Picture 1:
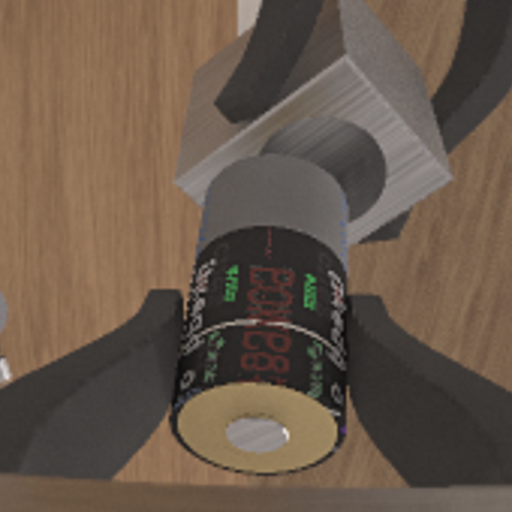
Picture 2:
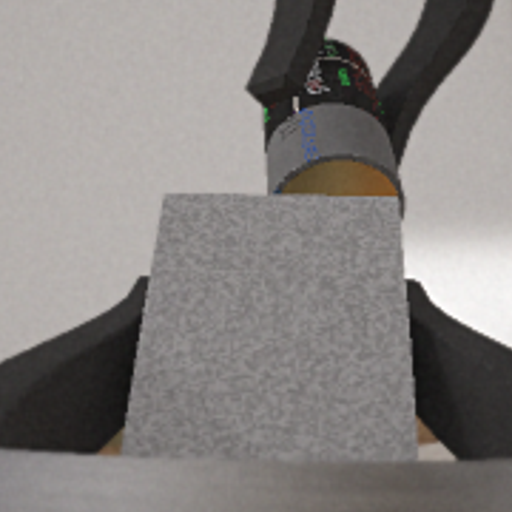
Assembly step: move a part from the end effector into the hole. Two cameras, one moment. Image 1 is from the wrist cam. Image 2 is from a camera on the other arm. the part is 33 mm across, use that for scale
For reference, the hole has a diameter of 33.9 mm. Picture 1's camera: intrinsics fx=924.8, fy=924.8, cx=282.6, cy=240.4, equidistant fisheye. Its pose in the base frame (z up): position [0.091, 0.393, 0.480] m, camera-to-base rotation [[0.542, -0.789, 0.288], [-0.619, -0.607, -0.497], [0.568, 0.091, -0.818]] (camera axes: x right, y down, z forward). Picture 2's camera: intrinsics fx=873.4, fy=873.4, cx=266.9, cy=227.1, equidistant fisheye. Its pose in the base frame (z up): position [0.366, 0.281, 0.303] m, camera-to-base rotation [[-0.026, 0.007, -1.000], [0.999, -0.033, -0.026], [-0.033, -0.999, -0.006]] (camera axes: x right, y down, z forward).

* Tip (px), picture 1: [275, 208]
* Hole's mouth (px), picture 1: [321, 174]
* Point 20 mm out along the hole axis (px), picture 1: [323, 219]
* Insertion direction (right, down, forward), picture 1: [0.00, -0.59, 0.81]
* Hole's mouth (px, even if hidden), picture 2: [285, 275]
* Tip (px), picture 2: [337, 211]
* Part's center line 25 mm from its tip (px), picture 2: [328, 153]
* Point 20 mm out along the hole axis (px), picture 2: [287, 210]
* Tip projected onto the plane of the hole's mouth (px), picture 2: [339, 291]
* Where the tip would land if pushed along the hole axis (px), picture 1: [276, 154]
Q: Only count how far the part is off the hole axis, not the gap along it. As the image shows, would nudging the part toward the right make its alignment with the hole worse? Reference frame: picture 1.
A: No
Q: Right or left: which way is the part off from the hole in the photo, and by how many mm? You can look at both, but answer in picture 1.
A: Left, 11.2 mm
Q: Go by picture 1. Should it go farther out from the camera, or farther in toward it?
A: Farther out from the camera, 6.4 mm.
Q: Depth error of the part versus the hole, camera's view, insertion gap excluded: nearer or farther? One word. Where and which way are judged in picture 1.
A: nearer
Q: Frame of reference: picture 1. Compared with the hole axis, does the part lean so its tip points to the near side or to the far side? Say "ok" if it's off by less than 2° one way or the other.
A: Near side
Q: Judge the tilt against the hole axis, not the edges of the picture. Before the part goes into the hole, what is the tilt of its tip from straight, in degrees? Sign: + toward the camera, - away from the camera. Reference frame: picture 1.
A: +8.4°
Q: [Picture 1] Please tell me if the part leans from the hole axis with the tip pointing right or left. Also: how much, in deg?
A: 3.2° right
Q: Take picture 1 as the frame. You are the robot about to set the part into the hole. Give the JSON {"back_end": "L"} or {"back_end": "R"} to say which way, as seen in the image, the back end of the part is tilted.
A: {"back_end": "L"}
